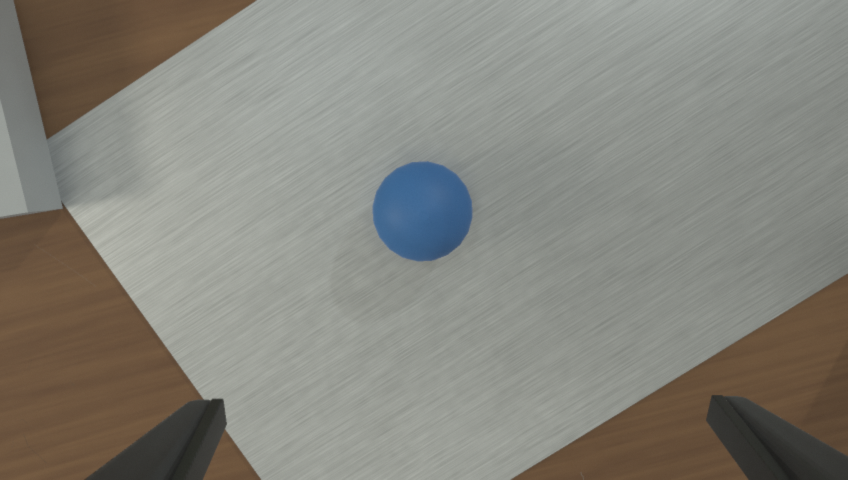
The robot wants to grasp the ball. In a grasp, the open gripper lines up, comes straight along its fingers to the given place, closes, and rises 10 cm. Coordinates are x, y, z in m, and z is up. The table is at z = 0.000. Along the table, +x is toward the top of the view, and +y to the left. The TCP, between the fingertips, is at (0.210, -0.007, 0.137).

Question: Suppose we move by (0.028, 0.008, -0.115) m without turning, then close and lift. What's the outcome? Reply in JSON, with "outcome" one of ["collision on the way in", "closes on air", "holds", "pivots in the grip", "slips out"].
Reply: {"outcome": "holds"}

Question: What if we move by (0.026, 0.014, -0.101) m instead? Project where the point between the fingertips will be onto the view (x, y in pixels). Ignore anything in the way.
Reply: (401, 221)
